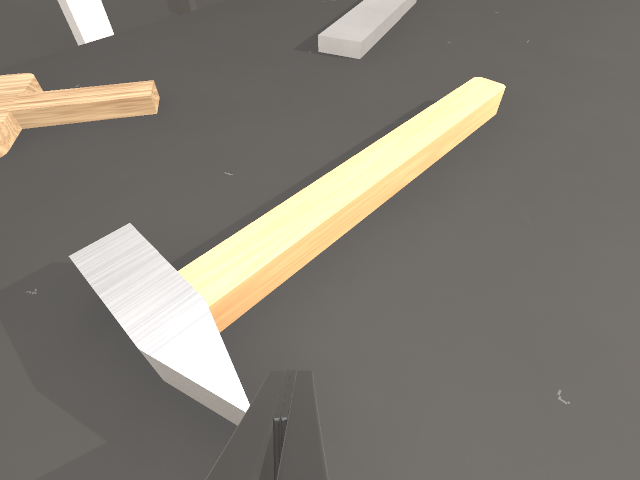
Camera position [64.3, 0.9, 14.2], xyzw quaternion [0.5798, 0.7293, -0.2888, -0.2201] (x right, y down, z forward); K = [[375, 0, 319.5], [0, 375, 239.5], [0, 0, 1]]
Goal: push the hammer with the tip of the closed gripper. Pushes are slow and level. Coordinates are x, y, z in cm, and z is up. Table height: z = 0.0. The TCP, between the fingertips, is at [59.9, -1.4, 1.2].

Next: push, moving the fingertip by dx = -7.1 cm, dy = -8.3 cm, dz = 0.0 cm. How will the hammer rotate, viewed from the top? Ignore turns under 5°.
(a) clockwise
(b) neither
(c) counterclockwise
c

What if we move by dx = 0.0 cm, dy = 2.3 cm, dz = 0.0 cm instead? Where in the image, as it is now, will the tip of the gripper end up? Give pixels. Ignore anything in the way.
[358, 409]

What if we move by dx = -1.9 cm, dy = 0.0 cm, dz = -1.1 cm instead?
[307, 354]

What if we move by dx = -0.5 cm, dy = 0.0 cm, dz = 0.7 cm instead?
[294, 370]

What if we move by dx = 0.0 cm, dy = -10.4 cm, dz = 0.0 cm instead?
[33, 331]
